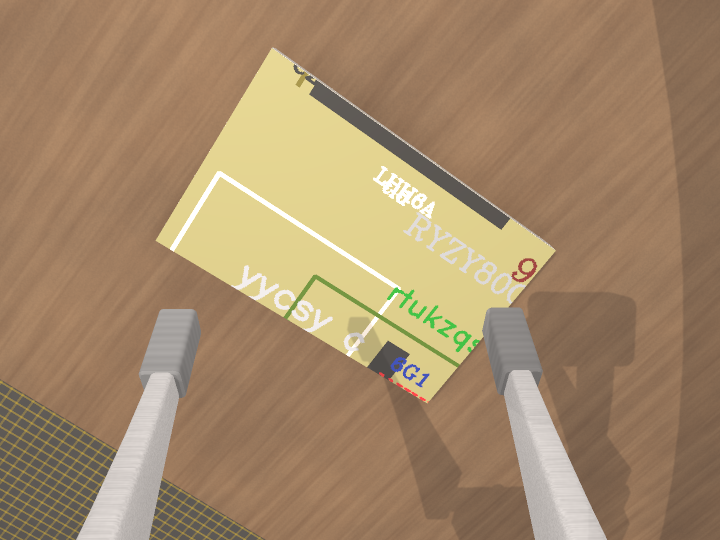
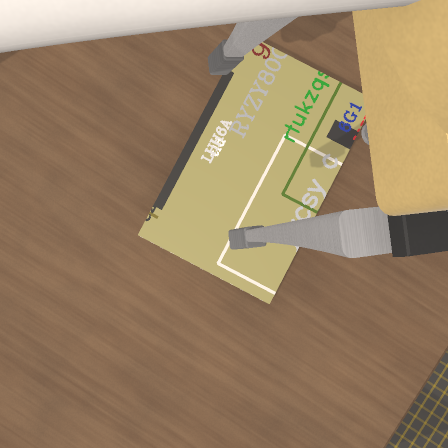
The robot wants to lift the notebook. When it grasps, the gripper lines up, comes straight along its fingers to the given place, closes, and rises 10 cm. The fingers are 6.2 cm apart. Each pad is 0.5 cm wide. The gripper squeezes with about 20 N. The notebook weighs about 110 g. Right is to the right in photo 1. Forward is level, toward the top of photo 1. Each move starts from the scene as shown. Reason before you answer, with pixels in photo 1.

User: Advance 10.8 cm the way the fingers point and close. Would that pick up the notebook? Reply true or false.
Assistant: Open fingertips: (254, 104) and (428, 105)
Their height above the table: 1.9 cm
Way in: clear.
Between the pads: nothing. They close 0.7 cm short of it.
Answer: false

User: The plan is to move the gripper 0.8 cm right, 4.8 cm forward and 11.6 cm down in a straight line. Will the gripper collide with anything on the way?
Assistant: Path of the gripper's tip: (342, 320) to (363, 70)
Height above the table: 12.1 cm to 0.5 cm
After 11.9 cm, a finger hits the notebook at (274, 88).
Answer: Yes
